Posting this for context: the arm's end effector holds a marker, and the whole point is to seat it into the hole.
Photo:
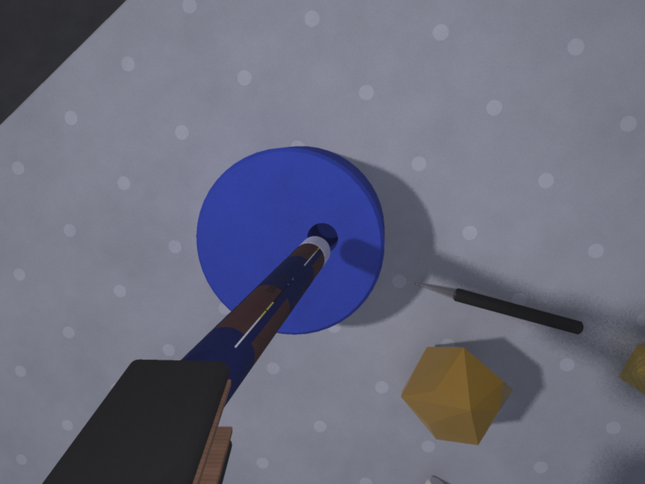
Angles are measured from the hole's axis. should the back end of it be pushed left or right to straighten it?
right
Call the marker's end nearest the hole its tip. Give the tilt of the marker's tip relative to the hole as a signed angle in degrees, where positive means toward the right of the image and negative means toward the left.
+4°
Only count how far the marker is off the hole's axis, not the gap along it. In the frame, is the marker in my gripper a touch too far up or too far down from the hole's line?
down
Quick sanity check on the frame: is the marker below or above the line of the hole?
Below
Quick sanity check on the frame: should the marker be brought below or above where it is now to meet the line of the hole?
Above
